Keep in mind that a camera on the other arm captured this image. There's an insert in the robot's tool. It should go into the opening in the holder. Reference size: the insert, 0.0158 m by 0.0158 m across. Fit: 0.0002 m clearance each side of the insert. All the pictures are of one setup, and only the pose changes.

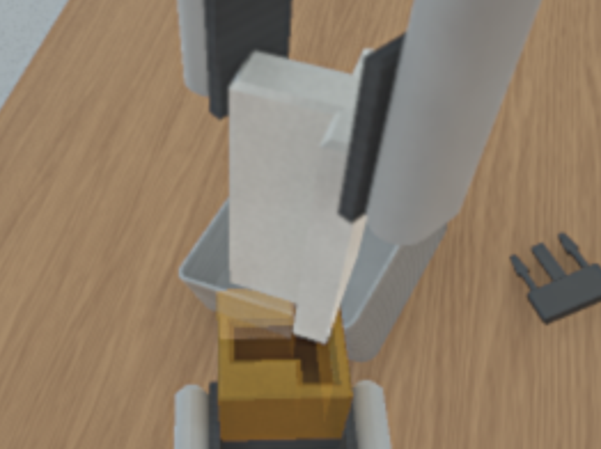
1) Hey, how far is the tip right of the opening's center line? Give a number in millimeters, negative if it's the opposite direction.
0.4

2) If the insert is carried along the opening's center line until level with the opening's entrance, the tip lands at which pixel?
(282, 352)

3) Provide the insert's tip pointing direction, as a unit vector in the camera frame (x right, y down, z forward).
[0.01, 0.56, 0.83]

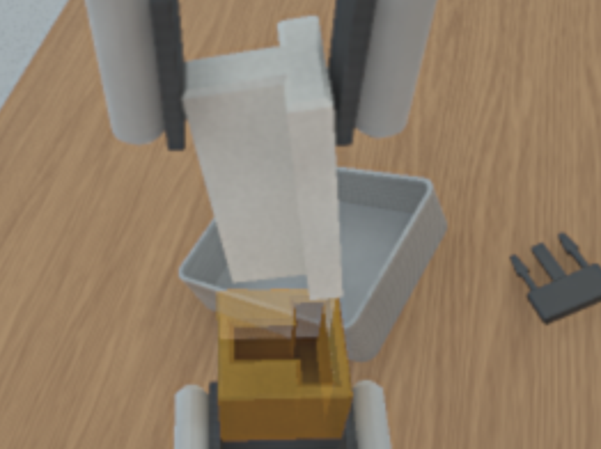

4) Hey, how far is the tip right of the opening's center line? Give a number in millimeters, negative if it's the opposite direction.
-0.5

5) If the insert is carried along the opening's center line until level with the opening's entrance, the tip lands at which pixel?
(279, 325)

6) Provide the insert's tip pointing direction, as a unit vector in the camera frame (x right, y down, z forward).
[0.17, 0.57, 0.80]

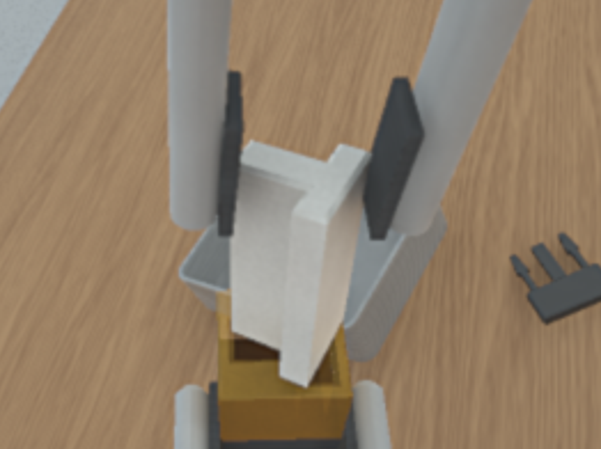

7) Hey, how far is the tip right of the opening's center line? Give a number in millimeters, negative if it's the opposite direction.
0.0

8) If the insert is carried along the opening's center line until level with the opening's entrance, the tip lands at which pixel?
(281, 340)

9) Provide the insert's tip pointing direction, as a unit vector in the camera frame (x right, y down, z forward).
[0.02, 0.67, 0.74]

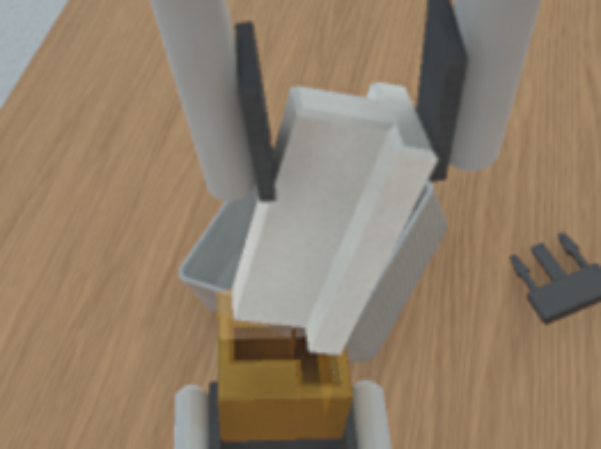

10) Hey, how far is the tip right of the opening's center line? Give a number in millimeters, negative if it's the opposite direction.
-0.2

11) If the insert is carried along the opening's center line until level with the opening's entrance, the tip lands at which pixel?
(279, 352)

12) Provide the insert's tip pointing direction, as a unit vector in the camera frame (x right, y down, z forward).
[-0.20, 0.70, 0.69]

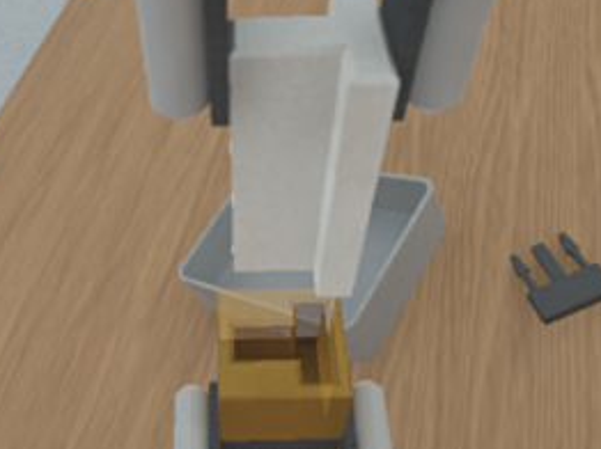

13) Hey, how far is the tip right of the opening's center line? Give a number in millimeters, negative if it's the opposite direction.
0.0

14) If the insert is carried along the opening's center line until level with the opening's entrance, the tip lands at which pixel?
(281, 339)

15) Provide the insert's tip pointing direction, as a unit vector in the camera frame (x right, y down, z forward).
[0.02, 0.58, 0.81]

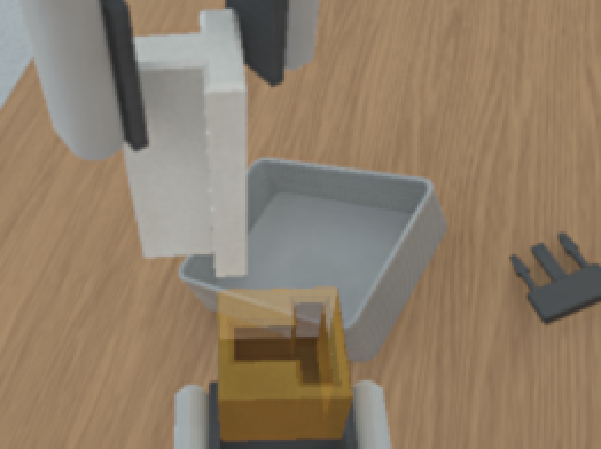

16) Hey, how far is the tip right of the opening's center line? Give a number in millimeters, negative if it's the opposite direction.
-14.5

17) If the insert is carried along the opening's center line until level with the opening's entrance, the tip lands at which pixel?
(198, 295)

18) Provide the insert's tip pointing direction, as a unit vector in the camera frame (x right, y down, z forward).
[0.02, 0.58, 0.81]

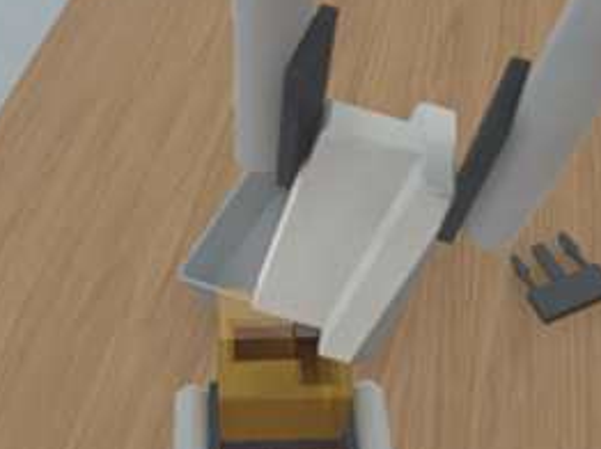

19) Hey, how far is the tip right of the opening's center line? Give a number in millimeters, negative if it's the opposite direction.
3.1

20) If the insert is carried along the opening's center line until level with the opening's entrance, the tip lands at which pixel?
(298, 347)

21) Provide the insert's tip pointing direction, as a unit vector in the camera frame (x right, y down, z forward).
[-0.19, 0.58, 0.79]

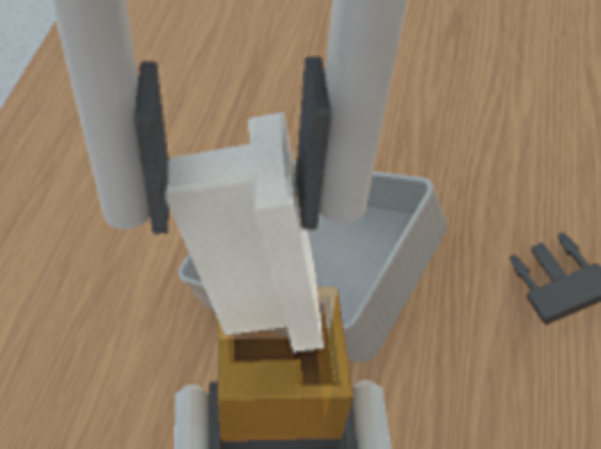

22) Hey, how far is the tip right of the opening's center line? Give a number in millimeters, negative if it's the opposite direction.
-1.9

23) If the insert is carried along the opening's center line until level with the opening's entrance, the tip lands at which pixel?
(270, 329)

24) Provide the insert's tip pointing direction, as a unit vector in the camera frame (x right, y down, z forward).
[0.22, 0.55, 0.80]
